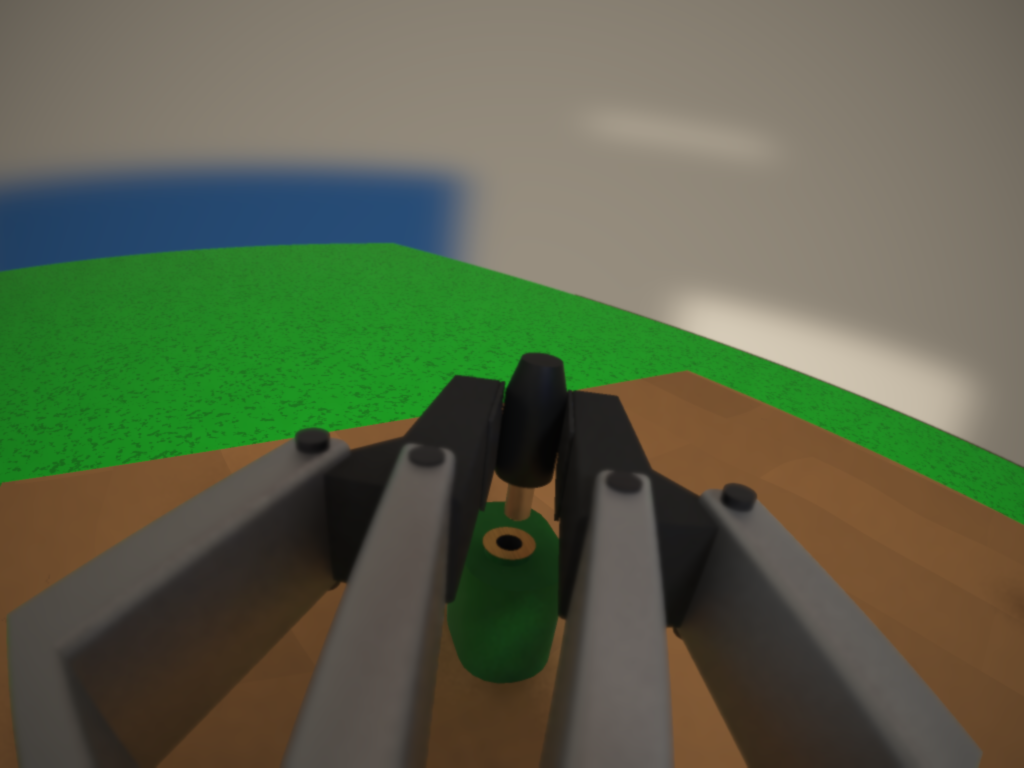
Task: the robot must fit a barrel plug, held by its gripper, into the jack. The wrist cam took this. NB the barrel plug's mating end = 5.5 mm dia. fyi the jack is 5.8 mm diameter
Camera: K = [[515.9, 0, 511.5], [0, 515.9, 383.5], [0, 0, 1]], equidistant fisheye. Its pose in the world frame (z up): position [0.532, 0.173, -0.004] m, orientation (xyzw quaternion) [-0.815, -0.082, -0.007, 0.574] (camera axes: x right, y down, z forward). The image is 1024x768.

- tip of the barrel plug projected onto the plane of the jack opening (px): (513, 540)
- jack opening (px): (509, 542)
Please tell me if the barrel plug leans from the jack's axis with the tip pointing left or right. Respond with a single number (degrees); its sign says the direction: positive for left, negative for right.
+2
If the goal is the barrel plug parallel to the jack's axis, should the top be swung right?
no
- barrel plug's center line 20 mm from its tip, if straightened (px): (527, 431)
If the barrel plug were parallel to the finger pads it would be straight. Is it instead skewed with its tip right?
no
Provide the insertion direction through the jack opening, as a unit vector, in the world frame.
[0.00, 0.00, -1.00]
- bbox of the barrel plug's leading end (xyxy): [507, 510, 525, 521]
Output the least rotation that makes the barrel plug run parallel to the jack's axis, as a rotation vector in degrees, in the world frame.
[-1, -2, 0]
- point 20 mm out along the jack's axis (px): (519, 463)
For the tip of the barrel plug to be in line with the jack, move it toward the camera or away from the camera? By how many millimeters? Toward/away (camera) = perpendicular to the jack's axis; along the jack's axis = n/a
1.1 mm toward
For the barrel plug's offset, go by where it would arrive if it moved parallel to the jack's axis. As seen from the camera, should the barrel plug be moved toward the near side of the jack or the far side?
near
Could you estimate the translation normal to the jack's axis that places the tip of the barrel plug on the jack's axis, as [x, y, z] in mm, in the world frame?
[-0.7, -1.1, 0.0]
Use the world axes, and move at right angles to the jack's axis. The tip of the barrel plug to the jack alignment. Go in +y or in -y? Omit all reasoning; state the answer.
-y
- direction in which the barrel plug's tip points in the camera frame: [-0.13, 0.92, 0.36]
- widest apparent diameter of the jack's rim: 27 px
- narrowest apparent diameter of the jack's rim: 16 px
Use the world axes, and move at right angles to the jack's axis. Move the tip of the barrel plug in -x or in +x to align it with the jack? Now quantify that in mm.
0.7 mm -x
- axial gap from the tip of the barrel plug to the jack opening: 6.6 mm
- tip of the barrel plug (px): (516, 515)
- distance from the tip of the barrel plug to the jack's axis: 1.3 mm
